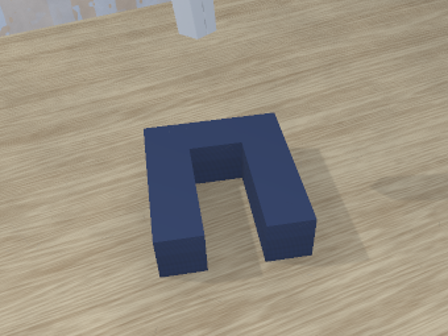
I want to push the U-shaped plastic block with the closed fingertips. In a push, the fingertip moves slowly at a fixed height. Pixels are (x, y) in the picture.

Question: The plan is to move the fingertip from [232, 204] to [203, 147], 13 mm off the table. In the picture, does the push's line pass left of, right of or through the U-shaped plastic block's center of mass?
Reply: Through it

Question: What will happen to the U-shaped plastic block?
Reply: It slides along with almost no turn.
